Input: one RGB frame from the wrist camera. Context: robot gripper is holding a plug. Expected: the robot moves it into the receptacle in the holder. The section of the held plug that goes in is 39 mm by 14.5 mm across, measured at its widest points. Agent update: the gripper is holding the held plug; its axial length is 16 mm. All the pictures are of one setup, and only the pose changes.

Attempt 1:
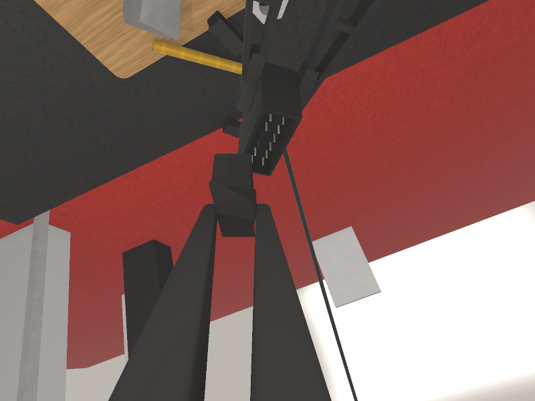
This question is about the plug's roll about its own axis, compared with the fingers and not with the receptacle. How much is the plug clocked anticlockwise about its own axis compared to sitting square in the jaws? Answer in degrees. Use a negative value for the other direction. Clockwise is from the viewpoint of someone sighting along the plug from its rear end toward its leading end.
0.0
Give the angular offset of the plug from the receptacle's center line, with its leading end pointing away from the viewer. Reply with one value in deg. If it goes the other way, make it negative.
0.0
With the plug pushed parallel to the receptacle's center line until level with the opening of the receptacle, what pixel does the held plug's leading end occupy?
[239, 145]

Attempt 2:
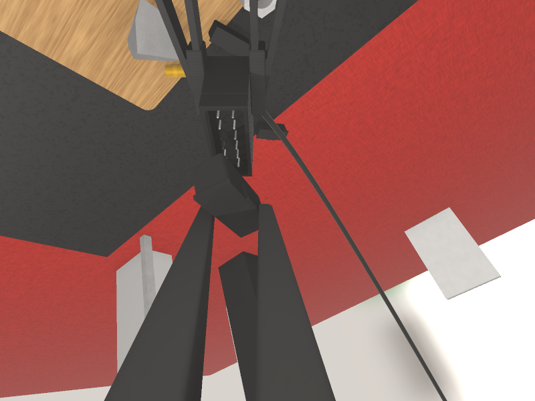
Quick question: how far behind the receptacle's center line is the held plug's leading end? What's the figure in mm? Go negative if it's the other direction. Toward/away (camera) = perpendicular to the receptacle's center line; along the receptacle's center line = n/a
9.5
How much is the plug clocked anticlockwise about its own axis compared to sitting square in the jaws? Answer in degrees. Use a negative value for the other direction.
21.3
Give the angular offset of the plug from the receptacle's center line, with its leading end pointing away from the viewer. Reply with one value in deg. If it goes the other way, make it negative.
2.7
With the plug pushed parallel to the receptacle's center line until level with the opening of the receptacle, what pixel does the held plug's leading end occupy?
[230, 161]

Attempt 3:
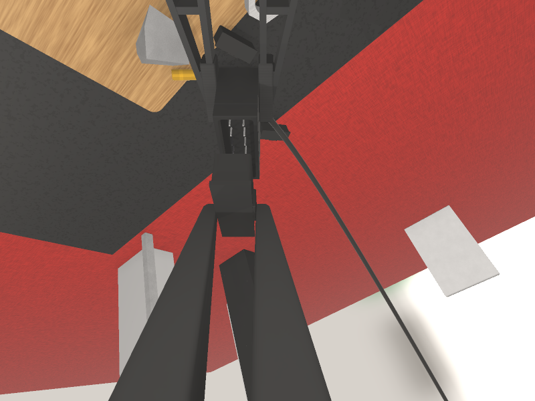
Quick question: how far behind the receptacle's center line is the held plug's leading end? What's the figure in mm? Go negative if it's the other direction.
0.0
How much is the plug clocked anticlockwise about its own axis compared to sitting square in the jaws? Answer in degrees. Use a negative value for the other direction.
0.0
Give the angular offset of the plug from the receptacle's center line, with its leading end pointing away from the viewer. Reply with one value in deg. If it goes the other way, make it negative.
0.0
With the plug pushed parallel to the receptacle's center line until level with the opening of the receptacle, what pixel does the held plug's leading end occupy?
[238, 151]

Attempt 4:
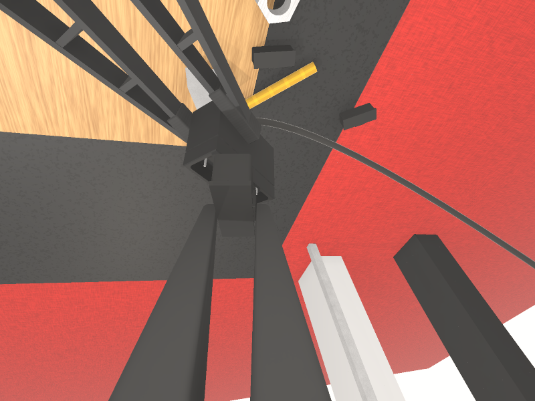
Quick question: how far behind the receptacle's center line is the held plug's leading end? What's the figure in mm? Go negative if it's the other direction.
-5.3
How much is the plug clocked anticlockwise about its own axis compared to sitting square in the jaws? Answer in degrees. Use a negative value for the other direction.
0.0
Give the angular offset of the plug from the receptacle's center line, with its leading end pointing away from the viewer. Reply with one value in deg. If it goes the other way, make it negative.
0.0
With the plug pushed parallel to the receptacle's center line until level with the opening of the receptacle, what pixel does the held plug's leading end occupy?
[237, 177]

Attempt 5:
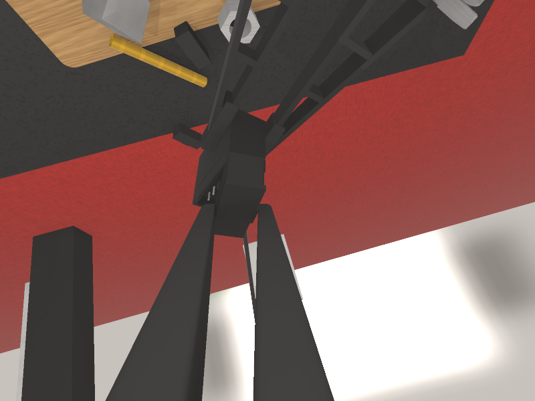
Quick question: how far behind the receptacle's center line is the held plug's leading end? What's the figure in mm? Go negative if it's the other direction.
-15.3
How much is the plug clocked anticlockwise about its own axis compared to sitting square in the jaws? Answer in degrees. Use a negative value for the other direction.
-15.8
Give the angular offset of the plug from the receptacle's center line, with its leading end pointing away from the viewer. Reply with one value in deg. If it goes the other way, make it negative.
0.0
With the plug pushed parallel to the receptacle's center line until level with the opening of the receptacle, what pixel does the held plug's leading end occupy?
[238, 171]

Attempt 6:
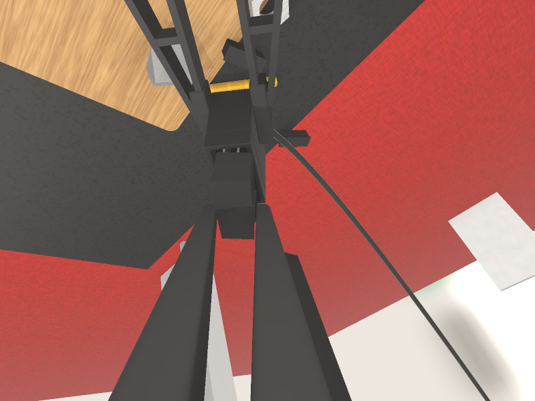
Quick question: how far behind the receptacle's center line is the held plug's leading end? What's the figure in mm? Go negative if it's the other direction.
0.0
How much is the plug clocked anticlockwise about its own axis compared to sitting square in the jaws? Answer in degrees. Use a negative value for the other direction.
-0.1
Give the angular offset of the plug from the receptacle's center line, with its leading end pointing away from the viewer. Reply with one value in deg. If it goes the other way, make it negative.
3.6
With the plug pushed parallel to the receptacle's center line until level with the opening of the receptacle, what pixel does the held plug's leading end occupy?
[238, 178]

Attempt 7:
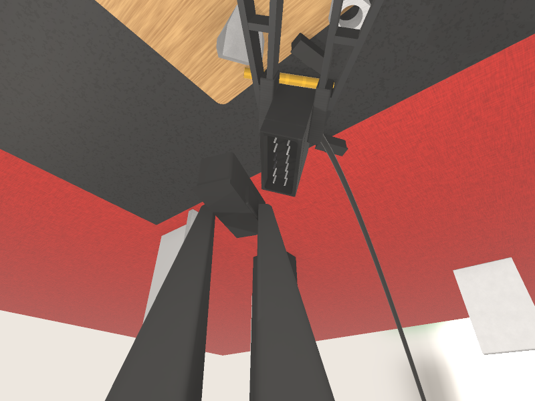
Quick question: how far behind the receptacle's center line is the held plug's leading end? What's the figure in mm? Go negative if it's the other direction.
-2.2
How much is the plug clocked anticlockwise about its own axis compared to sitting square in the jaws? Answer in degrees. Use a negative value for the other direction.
18.9
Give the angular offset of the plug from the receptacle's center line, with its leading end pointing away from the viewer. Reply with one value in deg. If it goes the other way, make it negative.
4.1
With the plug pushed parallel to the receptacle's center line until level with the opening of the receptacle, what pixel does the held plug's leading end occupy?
[248, 153]
